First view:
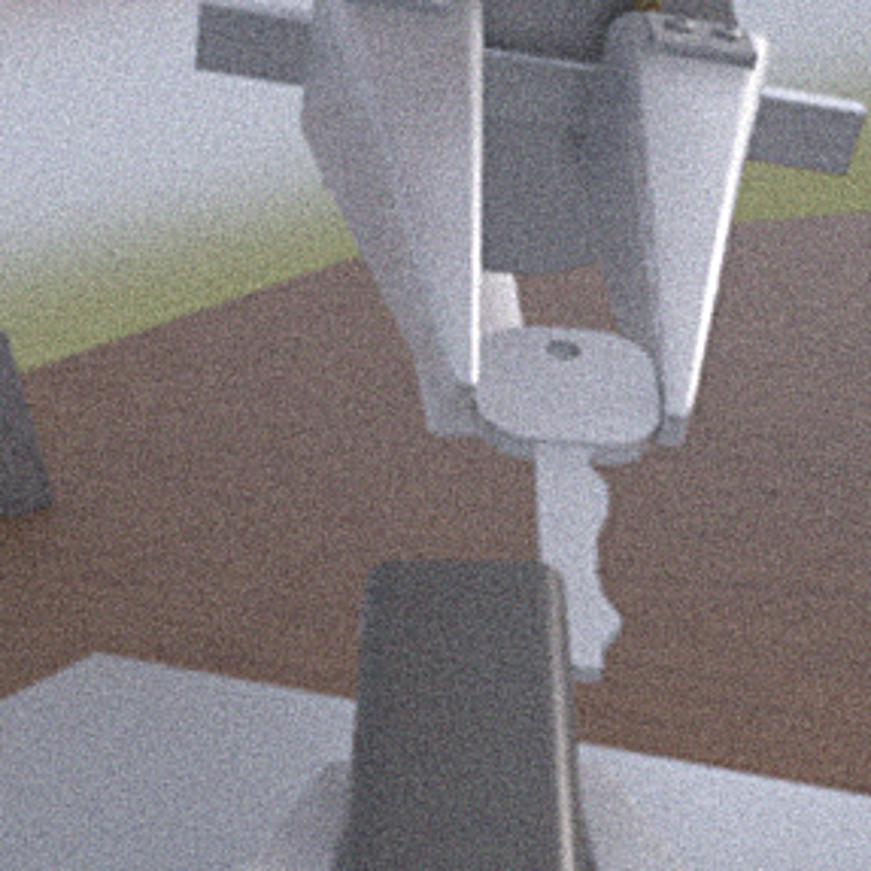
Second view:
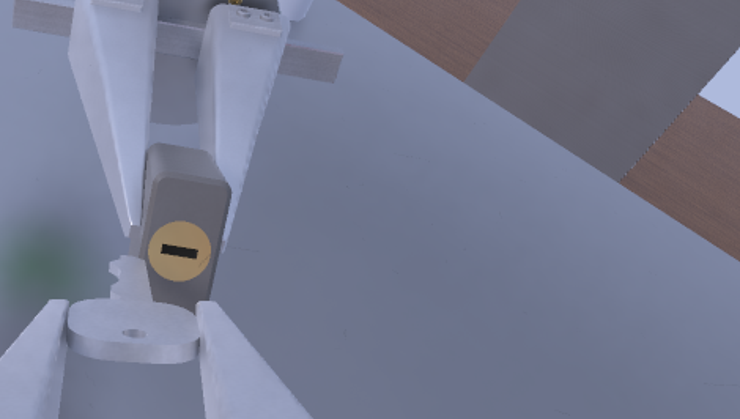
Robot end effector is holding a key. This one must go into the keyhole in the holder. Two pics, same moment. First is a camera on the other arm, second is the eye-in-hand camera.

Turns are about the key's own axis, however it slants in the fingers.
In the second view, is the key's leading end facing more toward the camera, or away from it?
away
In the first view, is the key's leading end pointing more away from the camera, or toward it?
toward
